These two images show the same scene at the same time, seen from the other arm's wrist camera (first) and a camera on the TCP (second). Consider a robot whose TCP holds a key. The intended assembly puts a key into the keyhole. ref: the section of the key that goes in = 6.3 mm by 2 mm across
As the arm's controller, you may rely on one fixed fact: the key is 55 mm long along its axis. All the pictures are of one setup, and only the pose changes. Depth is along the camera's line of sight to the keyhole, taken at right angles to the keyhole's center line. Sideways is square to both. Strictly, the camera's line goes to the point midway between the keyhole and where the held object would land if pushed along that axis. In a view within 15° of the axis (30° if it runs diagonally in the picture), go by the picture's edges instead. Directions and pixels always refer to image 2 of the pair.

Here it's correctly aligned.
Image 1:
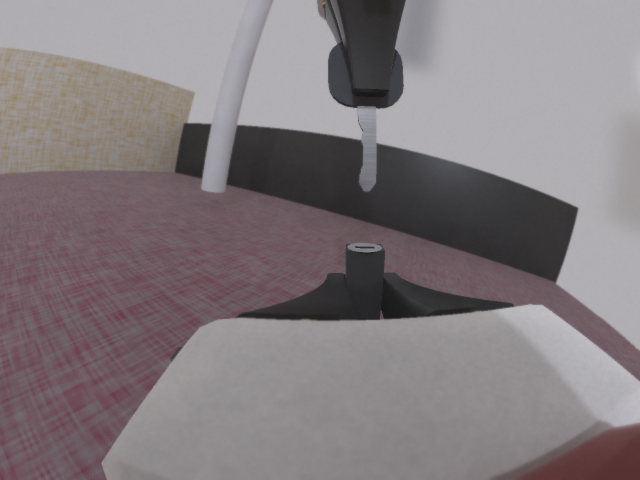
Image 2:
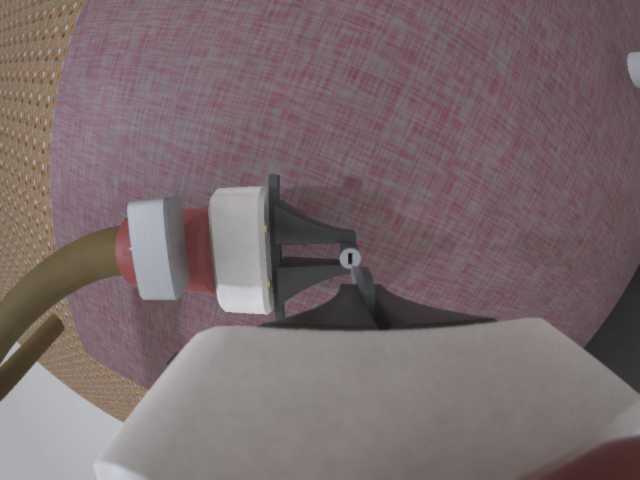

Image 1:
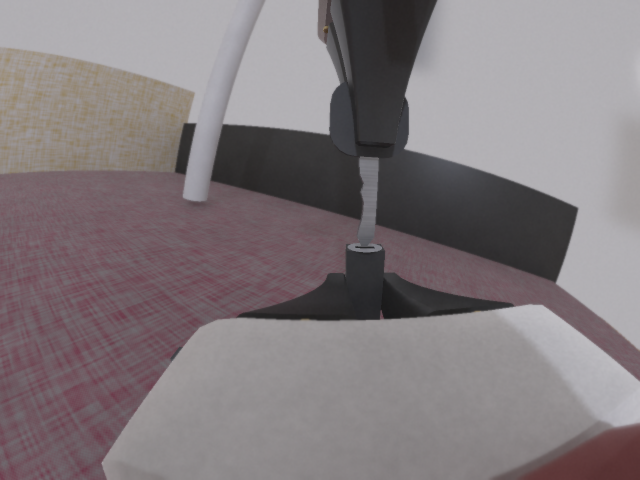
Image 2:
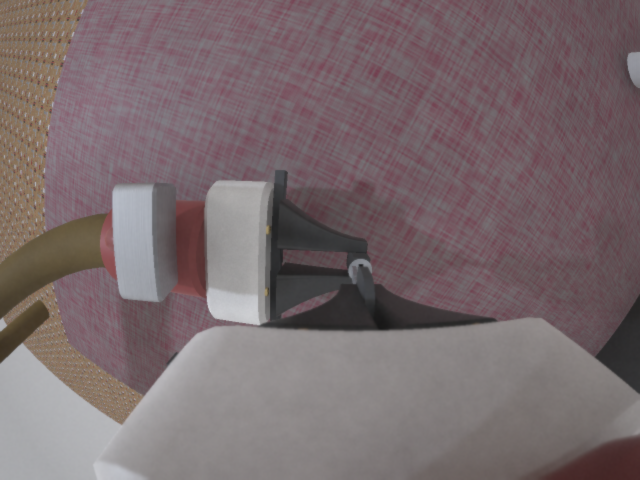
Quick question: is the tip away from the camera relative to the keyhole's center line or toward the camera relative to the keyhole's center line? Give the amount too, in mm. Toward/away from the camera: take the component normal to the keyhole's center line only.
2.5 mm toward

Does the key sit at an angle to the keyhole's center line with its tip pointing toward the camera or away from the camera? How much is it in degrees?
2° toward

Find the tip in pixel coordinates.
(353, 269)

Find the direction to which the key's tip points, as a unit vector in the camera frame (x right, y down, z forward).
[0.00, -0.20, 0.98]

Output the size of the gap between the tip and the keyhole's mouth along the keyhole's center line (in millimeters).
1.9

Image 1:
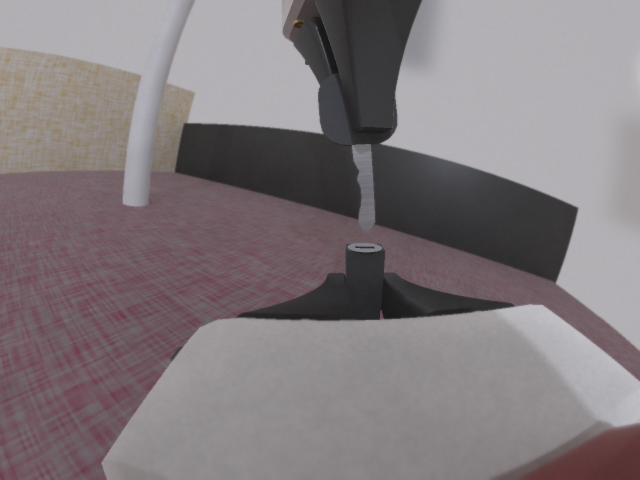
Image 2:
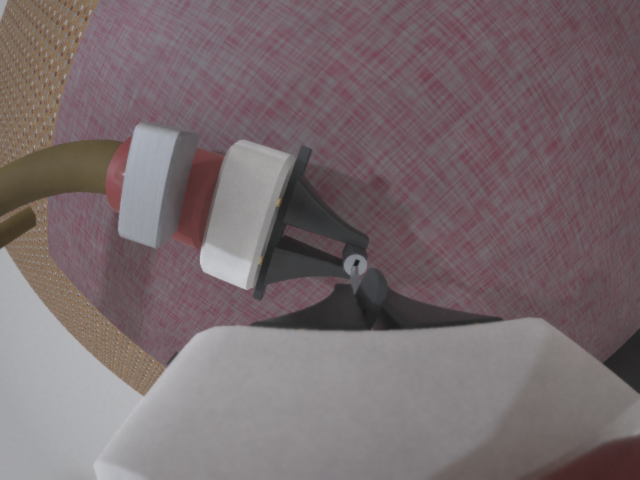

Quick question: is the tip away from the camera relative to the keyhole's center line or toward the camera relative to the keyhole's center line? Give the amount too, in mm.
0.6 mm toward

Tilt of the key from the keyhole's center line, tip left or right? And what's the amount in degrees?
3° left

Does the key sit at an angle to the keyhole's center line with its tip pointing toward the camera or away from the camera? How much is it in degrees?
4° away

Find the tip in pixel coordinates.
(353, 269)

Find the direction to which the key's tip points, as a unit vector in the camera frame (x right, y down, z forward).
[0.00, -0.20, 0.98]

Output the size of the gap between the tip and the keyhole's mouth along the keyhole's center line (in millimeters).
6.3

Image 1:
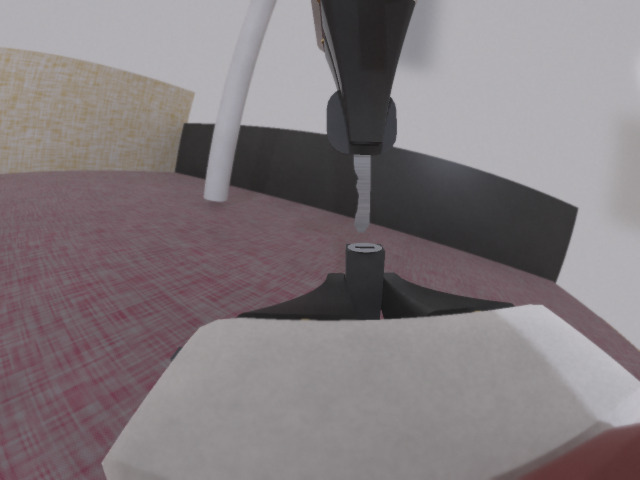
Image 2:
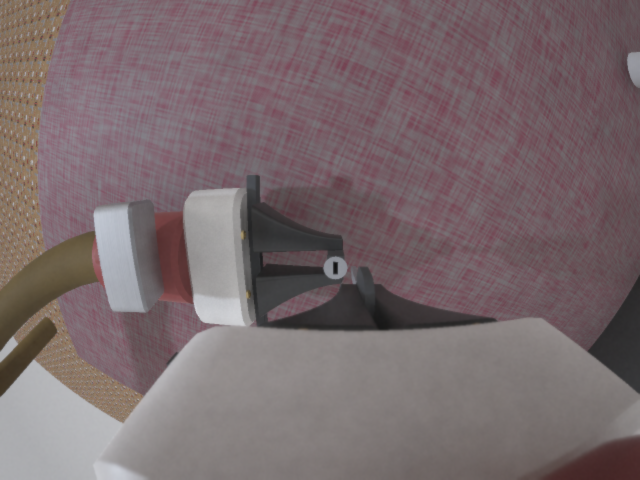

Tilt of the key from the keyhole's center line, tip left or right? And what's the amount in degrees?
0°

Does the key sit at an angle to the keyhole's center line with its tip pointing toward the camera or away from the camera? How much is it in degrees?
0°

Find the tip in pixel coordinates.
(353, 269)

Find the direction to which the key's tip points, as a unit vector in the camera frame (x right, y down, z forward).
[0.00, -0.20, 0.98]

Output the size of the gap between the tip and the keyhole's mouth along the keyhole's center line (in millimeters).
3.6
